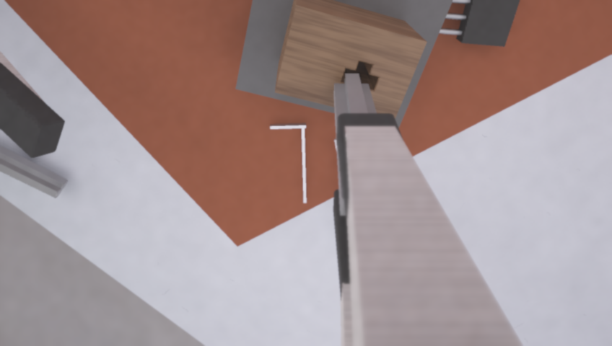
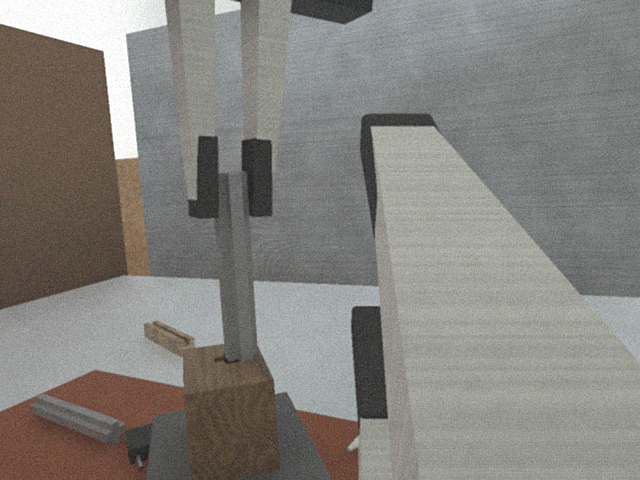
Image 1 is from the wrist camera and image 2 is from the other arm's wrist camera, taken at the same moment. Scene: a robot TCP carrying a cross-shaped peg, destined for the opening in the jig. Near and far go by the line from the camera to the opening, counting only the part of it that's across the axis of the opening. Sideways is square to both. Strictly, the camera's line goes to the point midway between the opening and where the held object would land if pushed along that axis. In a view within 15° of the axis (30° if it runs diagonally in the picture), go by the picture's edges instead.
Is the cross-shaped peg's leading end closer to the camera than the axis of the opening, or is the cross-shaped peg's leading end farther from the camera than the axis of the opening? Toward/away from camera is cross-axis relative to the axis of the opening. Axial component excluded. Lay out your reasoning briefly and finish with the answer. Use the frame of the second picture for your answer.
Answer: The second picture: tip at (241, 356), opening at (230, 357)
The first picture: tip at (350, 89), opening at (360, 79)
Let g be the gap along the axis, d the offset away from the second picture's camera, and s the offset to the right in the second picture
s ≈ 4.9 mm
In the second picture it looks -0.2 mm out along the axis: 0.94 g + 0.35 d = -0.2
In the first picture it looks -4.9 mm across the axis (right is positive): 0.72 d - 0.69 s = -4.9
Solving: g = 0.6 mm, d = -2.1 mm
So: Closer
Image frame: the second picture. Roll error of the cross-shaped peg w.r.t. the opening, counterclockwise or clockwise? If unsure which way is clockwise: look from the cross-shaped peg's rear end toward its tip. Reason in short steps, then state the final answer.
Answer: Across its tip, its midline runs from (228, 359) to (254, 352)
Matched to the opening, that would run from (227, 358) to (255, 354)
So it's rolled about 15° counterclockwise
So: Counterclockwise
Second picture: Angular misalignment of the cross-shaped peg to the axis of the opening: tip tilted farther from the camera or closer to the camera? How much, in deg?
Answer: 3° farther
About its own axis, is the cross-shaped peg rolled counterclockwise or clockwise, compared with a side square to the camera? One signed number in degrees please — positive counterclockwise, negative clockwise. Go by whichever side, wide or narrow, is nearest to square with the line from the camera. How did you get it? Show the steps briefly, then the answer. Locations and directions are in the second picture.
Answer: Across its tip, its midline runs from (228, 359) to (254, 352)
Square to the camera, that would run from (227, 357) to (255, 354)
So it's rolled about 21° counterclockwise
So: +21
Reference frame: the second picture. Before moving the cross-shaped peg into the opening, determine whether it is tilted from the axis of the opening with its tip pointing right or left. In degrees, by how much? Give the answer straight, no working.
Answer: 0°
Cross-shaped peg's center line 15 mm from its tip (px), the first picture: (353, 103)
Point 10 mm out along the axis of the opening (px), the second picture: (228, 336)
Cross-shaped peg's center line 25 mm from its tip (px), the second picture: (237, 303)
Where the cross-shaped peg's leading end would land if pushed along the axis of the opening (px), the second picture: (241, 357)
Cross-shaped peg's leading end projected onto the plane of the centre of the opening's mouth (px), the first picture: (350, 89)
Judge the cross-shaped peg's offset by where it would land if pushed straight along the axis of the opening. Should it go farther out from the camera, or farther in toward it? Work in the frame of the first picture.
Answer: Farther in toward the camera, 2.3 mm.
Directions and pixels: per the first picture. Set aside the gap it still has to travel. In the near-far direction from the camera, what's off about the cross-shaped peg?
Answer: It's too far from the camera.
